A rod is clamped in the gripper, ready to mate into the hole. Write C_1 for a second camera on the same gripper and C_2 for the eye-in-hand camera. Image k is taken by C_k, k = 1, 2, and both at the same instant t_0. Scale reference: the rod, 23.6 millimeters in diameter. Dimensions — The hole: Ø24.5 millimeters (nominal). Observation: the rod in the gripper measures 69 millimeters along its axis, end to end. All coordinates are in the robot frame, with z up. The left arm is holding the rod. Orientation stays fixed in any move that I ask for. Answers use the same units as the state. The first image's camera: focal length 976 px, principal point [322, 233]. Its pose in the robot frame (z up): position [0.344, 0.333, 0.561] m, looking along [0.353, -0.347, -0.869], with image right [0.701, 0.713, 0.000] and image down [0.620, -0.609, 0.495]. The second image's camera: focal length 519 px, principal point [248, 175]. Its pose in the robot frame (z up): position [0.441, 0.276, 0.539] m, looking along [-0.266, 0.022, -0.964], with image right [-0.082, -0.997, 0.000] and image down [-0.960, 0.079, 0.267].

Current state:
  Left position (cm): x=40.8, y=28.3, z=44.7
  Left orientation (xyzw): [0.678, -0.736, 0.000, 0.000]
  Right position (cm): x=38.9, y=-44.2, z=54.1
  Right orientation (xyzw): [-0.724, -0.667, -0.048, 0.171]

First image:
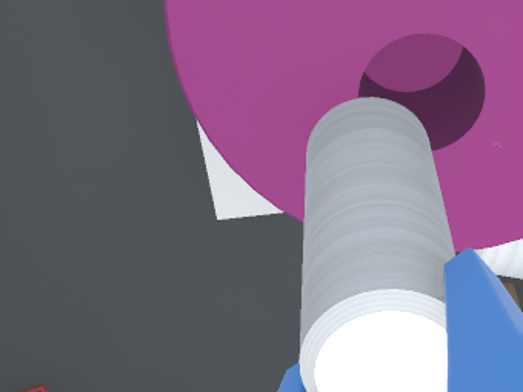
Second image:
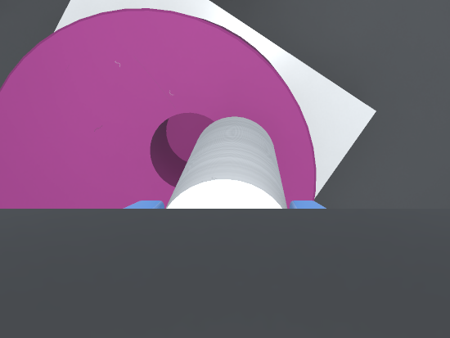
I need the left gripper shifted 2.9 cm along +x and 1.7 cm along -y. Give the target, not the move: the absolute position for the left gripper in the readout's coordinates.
x=43.7, y=26.6, z=44.7
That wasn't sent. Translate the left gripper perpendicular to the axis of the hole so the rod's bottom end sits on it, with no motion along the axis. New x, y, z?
x=40.9, y=29.7, z=44.7
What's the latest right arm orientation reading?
[-0.724, -0.667, -0.048, 0.171]
